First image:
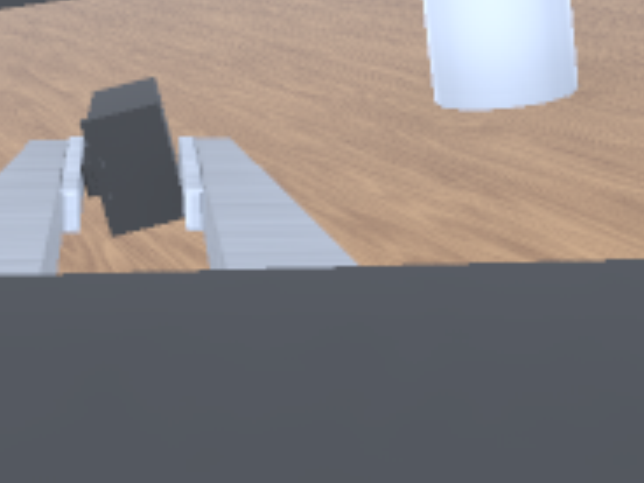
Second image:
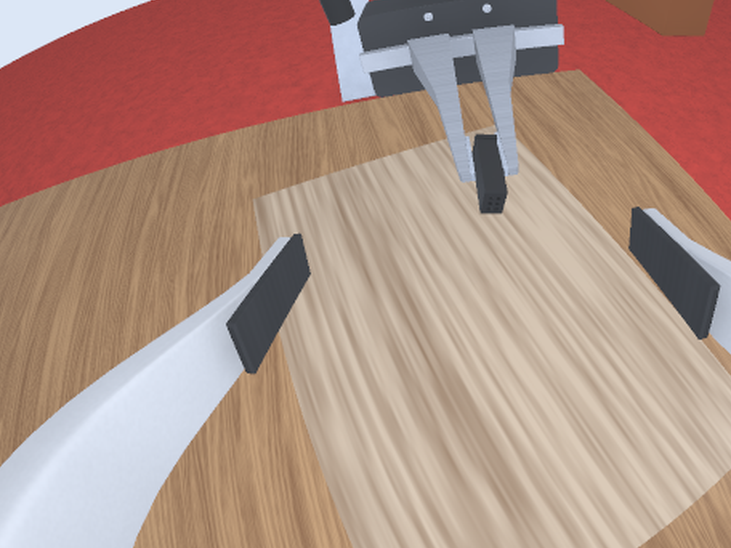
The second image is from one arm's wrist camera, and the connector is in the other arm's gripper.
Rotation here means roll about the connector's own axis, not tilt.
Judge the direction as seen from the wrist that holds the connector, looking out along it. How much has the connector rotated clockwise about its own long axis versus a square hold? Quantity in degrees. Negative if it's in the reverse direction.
-14

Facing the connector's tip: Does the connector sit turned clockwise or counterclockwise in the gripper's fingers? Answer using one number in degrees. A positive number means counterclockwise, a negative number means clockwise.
-14
